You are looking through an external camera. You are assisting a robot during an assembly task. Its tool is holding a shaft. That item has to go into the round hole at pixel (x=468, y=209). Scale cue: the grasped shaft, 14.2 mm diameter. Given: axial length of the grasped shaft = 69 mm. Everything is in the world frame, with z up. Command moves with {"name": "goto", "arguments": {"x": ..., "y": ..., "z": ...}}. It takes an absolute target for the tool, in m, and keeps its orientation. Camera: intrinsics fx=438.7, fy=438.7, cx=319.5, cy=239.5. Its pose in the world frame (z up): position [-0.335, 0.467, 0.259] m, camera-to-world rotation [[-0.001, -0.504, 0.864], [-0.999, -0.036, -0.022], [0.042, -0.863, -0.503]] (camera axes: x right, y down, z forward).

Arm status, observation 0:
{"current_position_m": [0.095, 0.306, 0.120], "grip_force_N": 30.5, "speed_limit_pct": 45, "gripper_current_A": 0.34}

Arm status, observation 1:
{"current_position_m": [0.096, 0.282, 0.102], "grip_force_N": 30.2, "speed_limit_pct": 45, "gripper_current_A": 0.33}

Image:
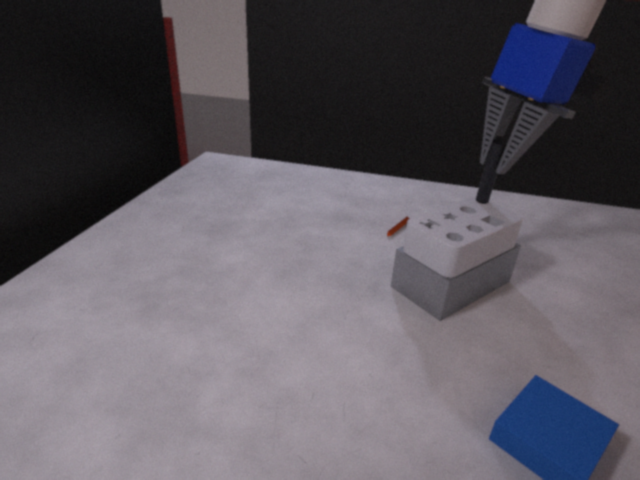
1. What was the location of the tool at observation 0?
[0.095, 0.306, 0.120]
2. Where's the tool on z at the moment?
0.102 m
